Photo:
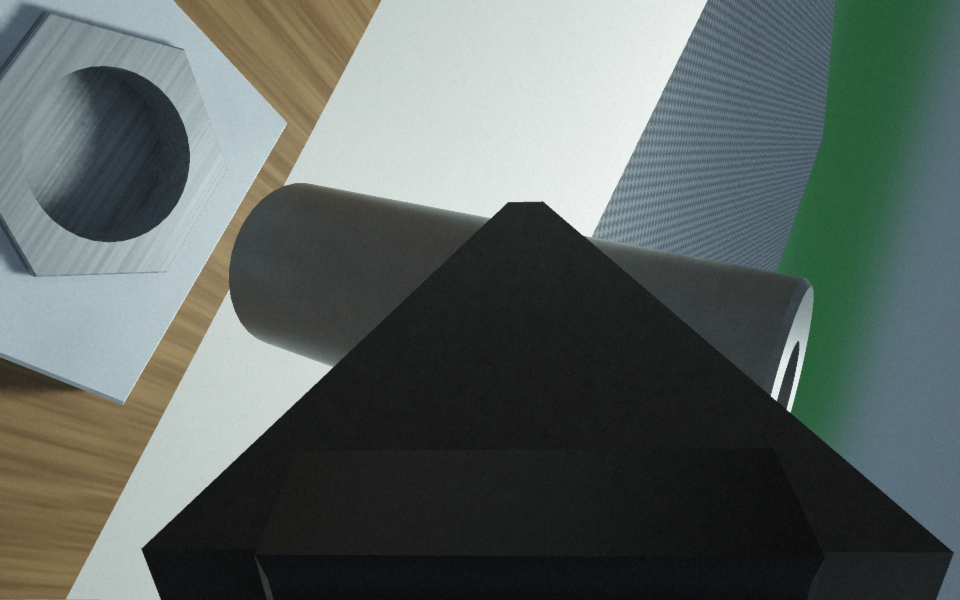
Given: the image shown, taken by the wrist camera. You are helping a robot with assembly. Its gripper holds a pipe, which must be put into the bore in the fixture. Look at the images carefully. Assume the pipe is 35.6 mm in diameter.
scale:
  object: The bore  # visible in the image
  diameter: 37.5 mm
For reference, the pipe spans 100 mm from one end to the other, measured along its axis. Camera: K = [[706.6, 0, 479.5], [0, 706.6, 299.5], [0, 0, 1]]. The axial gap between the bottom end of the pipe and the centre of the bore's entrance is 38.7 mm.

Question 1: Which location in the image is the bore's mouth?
[114, 156]
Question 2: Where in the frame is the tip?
[296, 265]
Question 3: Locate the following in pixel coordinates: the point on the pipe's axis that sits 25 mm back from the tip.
[386, 289]
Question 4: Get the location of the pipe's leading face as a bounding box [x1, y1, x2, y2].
[228, 183, 352, 345]
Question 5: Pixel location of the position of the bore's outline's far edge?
[187, 177]
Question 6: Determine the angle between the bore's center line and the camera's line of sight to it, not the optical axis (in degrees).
31.8
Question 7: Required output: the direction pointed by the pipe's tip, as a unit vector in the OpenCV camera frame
[-0.84, -0.22, 0.49]
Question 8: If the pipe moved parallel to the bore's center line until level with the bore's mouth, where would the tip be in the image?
[182, 234]
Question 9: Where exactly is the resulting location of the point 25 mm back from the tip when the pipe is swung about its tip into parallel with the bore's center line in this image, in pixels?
[386, 289]
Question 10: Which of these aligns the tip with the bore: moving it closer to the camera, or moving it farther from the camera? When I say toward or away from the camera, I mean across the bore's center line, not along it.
Closer
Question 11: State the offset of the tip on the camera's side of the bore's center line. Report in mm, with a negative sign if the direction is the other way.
-20.9
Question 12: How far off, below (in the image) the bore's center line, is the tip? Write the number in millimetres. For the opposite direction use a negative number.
13.6
